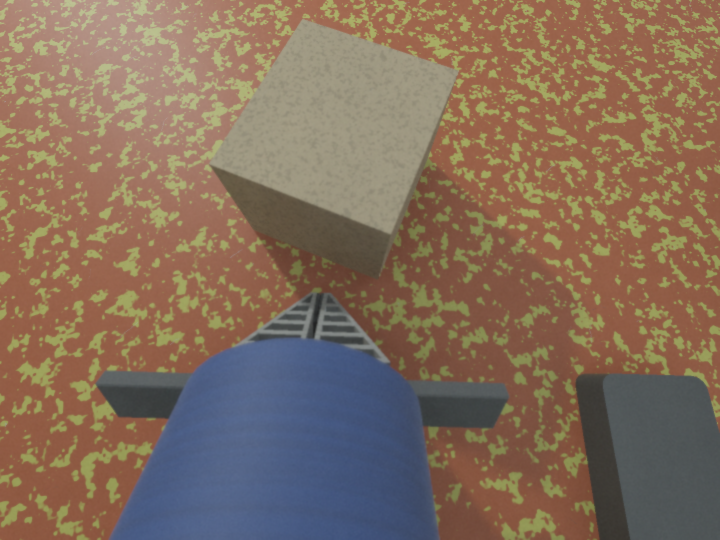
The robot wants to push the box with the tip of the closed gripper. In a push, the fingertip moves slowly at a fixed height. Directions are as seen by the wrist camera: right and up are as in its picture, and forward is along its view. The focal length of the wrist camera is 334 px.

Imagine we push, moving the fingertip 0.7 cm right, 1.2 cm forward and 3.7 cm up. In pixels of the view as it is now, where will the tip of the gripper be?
(338, 229)

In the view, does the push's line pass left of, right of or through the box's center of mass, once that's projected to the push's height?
Through it

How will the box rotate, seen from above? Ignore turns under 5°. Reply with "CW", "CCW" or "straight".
straight
